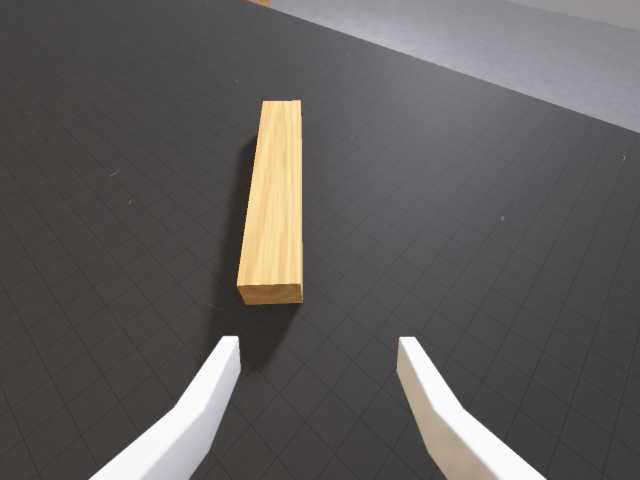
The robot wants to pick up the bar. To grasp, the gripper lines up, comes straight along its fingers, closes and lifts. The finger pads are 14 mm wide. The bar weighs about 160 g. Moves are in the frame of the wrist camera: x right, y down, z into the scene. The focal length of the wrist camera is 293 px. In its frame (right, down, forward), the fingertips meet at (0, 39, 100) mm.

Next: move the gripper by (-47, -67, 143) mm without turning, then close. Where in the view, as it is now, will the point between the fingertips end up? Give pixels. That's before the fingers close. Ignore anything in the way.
(262, 206)

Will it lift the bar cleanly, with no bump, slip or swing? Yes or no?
No

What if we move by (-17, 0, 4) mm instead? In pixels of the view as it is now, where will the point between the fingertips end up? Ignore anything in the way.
(271, 350)

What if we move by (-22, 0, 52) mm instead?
(276, 316)

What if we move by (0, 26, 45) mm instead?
(319, 371)

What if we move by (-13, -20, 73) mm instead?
(297, 272)

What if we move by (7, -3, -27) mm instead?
(347, 384)

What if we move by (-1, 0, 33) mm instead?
(316, 326)

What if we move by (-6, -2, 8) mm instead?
(301, 339)
